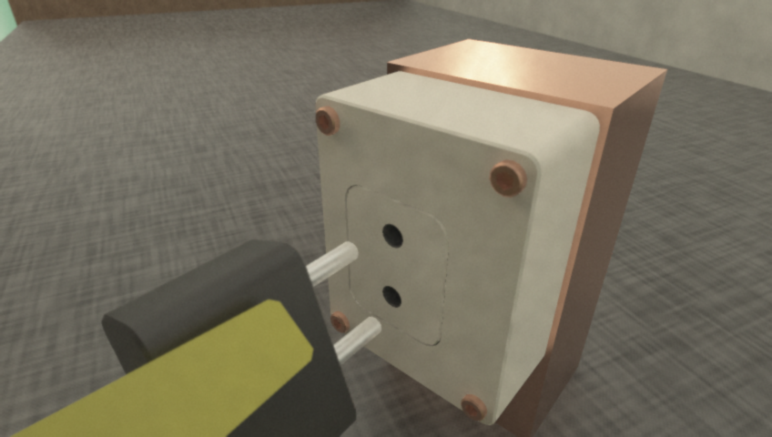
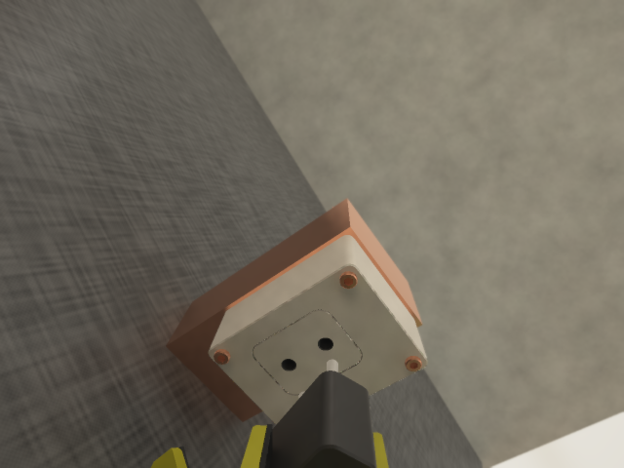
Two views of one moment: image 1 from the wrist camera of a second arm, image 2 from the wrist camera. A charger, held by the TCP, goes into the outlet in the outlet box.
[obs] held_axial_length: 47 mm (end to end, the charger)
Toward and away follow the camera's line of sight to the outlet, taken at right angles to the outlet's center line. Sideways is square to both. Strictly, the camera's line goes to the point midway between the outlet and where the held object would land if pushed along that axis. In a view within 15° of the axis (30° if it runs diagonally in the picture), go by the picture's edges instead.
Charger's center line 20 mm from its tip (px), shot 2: (316, 421)
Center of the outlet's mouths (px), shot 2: (306, 354)
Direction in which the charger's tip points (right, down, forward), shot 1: [0.65, -0.39, 0.66]
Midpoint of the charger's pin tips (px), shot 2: (318, 379)
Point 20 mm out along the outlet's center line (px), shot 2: (303, 389)
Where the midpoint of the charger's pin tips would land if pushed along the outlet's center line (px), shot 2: (319, 355)

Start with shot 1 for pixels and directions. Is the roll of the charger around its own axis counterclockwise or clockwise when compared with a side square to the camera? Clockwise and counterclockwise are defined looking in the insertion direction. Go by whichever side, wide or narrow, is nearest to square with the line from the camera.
Clockwise
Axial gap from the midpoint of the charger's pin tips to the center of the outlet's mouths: 13.9 mm

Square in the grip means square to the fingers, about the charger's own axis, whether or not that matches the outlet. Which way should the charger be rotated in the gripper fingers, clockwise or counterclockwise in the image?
Counterclockwise

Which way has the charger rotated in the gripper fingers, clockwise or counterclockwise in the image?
Clockwise

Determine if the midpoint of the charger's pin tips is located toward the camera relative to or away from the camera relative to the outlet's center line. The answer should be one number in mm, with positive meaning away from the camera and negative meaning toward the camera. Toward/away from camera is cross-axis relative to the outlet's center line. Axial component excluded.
-5.2

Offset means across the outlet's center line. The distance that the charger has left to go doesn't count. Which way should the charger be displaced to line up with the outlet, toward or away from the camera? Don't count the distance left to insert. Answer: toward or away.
away
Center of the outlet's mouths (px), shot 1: (392, 267)
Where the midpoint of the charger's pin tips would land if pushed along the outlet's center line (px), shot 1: (402, 259)

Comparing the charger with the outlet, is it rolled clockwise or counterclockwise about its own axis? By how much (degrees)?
20 degrees counterclockwise
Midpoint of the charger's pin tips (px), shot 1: (364, 287)
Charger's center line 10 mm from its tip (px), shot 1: (332, 310)
